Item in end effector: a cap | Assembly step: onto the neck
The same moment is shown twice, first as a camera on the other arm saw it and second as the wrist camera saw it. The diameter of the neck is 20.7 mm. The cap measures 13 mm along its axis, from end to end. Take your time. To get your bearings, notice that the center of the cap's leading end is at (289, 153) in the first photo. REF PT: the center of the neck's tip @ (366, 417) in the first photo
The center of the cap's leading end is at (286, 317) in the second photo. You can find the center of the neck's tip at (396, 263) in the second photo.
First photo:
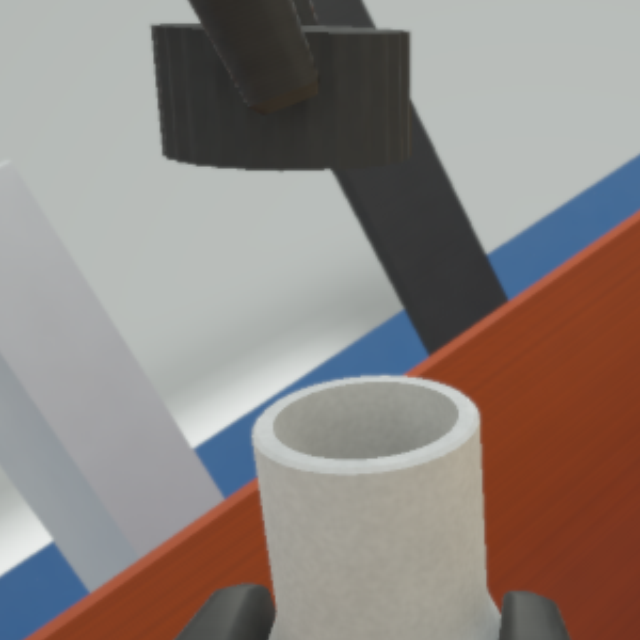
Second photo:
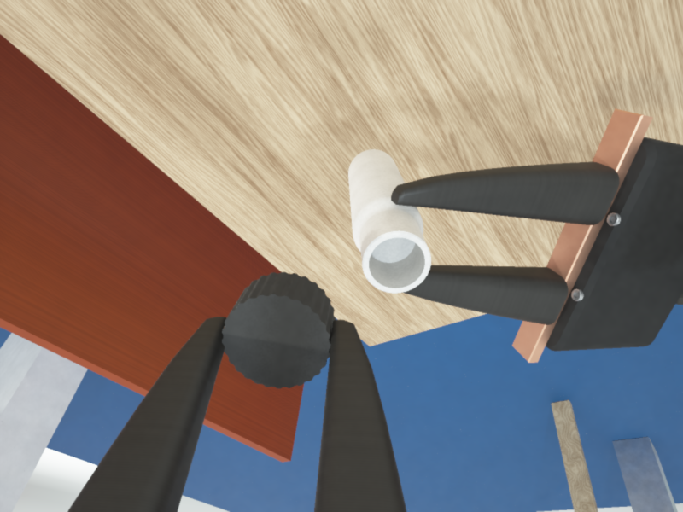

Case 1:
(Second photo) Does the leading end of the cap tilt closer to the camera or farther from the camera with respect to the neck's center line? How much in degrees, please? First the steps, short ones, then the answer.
Leading end at (286, 317)
10 mm back along its center line: (278, 337)
If it were straight, that would be at (281, 339)
The difference has a component of 1.9 px closer to the camera
At about 3.37 px/mm, that's 1.9 / 3.37 = 0.6 mm
Its back end leans asin(0.6 / 10) = 3° that way, so its leading end points farther from the camera
Answer: 3 deg farther

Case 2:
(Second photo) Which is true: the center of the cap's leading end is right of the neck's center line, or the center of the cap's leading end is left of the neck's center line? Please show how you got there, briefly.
Leading end at (286, 317), neck at (396, 263)
Gap along the axis ≈ 17.8 mm
Pushed straight on, it lands at (292, 284)
Its miss has a component of 105.0 px left
Scale that way ≈ 3.32 px/mm
Offset = 105.0 / 3.32 = 31.6 mm
Answer: left

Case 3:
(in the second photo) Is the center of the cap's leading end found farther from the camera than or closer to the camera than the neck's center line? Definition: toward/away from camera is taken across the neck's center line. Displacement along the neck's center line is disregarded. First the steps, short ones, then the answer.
The second photo: leading end at (286, 317), neck at (396, 263)
The first photo: leading end at (289, 153), neck at (366, 417)
Let g be the gap along the axis, d the offset away from the second photo's camera, and s the offset to the right in the second photo
s ≈ -31.6 mm
In the second photo it looks 6.2 mm out along the axis: 0.45 g + 0.86 d + 0.23 s = 6.2
In the first photo it looks 29.4 mm out along the axis: 0.91 g + 0.01 d - 0.41 s = 29.4
Solving: g = 18.0 mm, d = 6.2 mm
Answer: farther

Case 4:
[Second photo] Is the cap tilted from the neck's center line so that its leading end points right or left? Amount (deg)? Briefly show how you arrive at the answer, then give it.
Leading end at (286, 317)
10 mm back along its center line: (278, 337)
If it were straight, that would be at (281, 339)
The difference has a component of 3.1 px left
At about 4.06 px/mm, that's 3.1 / 4.06 = 0.8 mm
Its back end leans asin(0.8 / 10) = 5° that way, so its leading end points right
Answer: 5 deg right
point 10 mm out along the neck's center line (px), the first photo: (357, 314)
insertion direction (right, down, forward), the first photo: [0.01, 0.90, 0.44]
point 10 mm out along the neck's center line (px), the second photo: (401, 279)
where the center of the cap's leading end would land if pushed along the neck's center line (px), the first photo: (307, 309)
